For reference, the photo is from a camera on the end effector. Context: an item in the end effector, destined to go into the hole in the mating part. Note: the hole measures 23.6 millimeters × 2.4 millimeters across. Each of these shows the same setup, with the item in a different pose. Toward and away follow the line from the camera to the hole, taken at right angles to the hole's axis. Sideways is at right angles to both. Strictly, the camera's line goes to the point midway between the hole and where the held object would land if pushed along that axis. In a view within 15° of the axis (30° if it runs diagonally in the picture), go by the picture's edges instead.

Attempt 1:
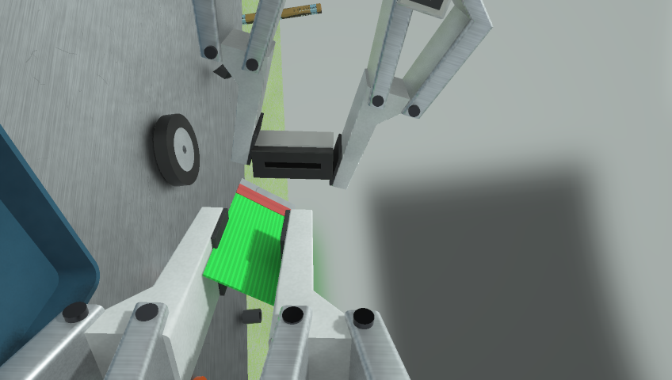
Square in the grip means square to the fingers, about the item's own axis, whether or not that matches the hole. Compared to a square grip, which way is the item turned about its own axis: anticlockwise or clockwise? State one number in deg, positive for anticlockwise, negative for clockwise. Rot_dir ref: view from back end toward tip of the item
-30
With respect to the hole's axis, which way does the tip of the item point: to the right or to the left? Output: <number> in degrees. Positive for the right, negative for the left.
0
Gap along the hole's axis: 24.6 mm

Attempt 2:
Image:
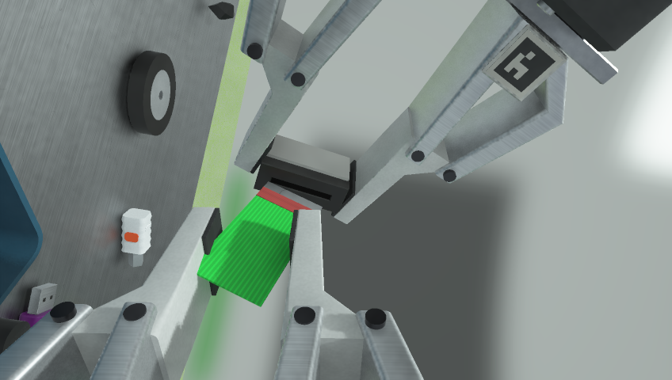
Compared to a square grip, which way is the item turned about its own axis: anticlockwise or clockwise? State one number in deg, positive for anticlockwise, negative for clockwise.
-17
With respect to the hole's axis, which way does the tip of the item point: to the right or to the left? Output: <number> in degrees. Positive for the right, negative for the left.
+16
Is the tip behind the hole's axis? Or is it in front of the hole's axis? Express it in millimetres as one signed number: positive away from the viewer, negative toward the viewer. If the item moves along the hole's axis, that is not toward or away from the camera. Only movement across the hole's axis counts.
-0.4
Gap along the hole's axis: 4.7 mm

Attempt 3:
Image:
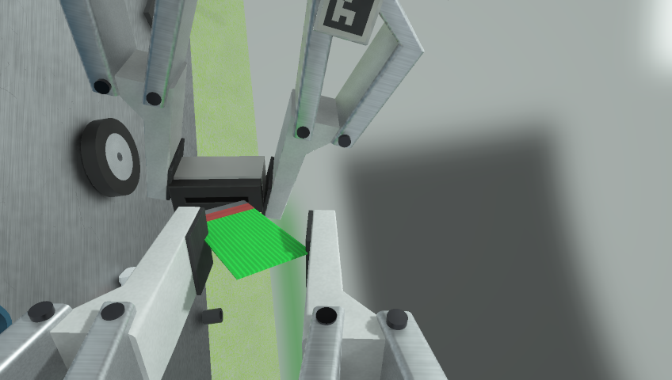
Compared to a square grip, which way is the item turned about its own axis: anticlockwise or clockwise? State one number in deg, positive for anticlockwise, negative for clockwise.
+6
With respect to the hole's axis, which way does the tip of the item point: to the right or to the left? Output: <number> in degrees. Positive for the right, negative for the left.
-22
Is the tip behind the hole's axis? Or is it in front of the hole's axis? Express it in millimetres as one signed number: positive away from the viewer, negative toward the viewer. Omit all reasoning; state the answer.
-1.9
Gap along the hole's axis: 7.5 mm

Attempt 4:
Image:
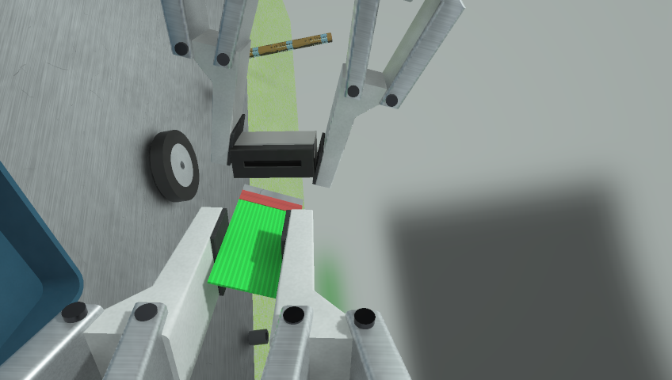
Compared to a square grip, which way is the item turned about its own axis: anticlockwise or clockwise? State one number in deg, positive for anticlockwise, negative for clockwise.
-16
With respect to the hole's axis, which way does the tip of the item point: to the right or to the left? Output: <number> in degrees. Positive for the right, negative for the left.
-2
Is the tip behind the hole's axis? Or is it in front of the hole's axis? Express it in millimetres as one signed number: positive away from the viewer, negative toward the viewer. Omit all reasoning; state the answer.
+0.8
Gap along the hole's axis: 21.2 mm

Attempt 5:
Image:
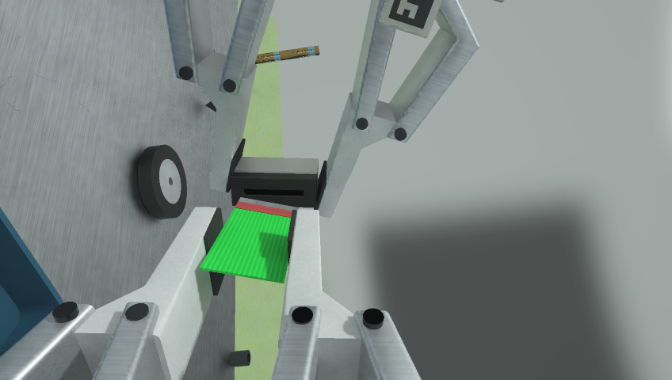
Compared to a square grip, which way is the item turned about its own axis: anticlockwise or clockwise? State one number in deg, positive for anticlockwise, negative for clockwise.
-10
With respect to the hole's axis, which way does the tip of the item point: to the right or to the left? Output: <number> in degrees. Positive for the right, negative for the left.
+2
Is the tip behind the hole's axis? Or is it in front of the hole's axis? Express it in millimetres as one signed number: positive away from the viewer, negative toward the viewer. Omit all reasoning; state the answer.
-0.6
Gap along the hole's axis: 10.5 mm

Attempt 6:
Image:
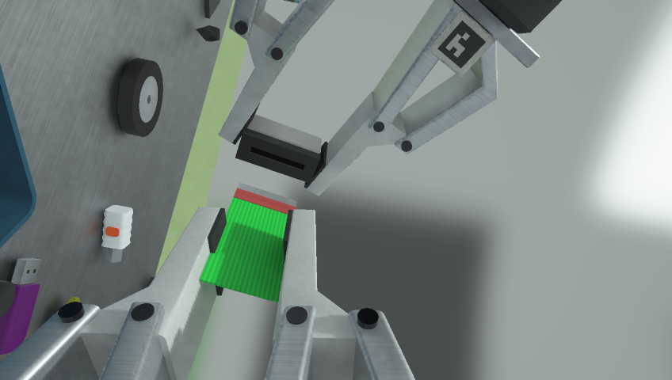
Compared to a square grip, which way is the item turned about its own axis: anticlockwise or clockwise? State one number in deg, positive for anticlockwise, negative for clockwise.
-20
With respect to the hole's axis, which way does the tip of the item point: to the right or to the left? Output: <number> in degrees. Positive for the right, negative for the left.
0
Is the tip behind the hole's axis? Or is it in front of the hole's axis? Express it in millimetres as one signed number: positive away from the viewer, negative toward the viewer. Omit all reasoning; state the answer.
+0.2
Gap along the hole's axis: 27.8 mm

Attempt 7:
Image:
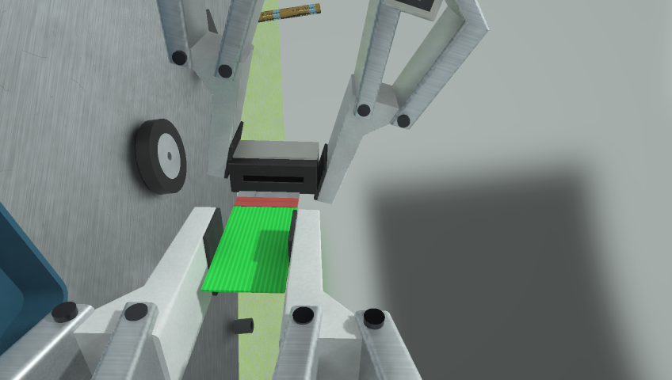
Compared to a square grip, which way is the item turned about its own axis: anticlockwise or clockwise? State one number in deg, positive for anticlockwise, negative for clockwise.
0
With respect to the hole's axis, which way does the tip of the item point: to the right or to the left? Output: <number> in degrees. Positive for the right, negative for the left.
0
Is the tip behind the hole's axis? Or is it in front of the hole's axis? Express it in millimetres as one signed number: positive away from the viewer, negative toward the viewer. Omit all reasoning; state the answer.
0.0
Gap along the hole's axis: 10.2 mm
